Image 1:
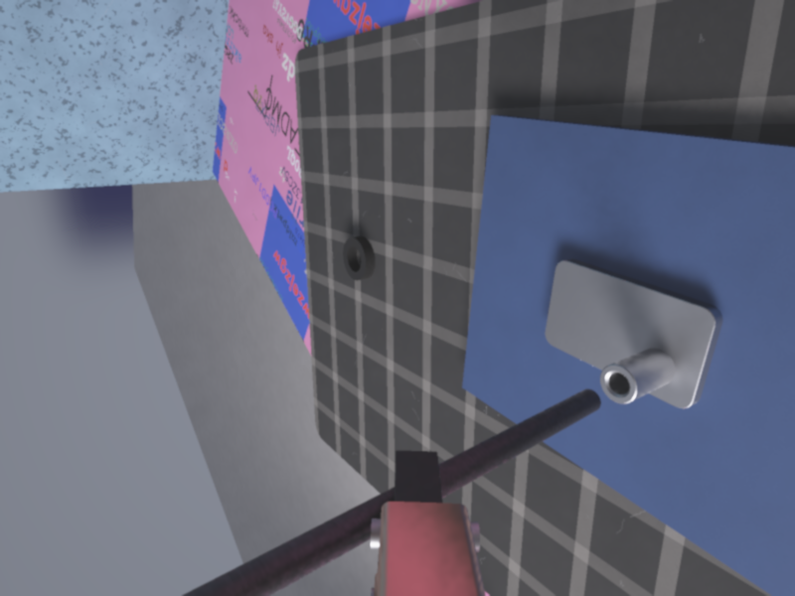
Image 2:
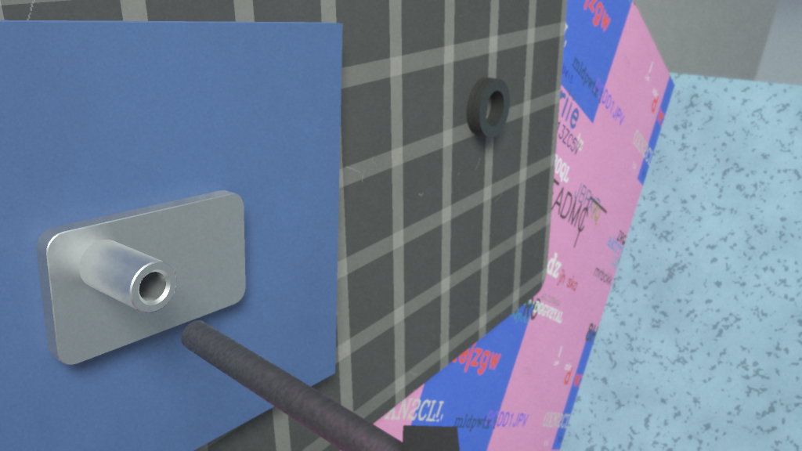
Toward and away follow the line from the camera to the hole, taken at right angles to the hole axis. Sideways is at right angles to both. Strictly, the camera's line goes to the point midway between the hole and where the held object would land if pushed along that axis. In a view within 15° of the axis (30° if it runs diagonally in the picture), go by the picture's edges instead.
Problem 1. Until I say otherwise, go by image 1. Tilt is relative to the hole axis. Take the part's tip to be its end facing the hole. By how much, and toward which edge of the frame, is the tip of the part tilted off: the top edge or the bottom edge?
2° toward the top edge
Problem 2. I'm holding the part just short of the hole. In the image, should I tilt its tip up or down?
Down
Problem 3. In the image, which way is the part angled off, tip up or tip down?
Tip up
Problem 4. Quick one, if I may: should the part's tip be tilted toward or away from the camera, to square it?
Toward
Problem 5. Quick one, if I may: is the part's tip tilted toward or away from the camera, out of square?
Away
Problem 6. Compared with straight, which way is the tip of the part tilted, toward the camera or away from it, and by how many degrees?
Away from the camera, 4°
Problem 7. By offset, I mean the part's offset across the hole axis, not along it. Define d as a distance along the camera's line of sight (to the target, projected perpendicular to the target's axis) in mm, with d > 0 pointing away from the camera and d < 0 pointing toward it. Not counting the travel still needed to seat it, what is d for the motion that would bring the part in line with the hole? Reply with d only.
6.8
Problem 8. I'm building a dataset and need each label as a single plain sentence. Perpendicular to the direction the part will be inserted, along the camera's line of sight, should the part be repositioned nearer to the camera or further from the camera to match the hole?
It should be repositioned further from the camera.
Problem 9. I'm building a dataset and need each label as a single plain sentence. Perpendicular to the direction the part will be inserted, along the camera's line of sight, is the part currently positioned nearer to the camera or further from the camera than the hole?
It is positioned nearer to the camera.
